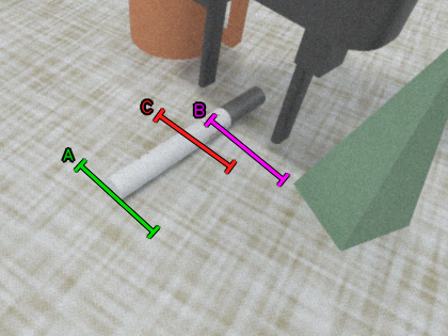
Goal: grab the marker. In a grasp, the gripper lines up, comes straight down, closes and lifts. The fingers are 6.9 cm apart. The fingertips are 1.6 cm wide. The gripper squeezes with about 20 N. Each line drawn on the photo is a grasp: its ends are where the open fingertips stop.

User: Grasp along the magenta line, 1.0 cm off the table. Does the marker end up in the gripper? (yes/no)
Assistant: no
